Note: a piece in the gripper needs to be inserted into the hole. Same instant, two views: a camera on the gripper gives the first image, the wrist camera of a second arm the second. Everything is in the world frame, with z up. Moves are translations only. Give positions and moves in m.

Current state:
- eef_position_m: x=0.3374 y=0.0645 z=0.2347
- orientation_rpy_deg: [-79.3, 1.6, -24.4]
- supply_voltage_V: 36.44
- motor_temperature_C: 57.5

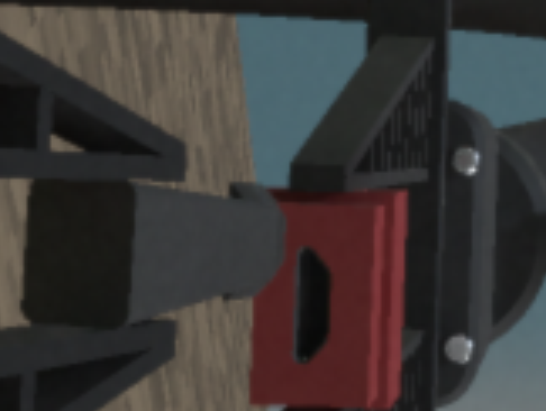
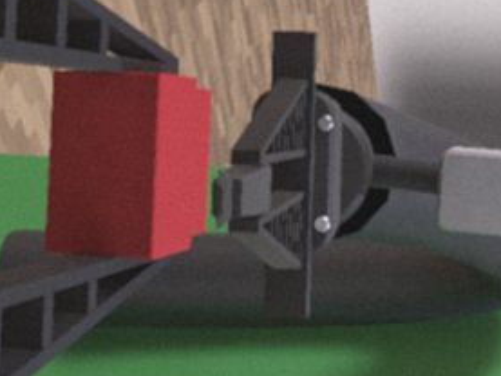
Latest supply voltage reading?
36.44 V
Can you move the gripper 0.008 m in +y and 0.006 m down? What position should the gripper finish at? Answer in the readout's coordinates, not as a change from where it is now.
x=0.3374 y=0.0725 z=0.2287
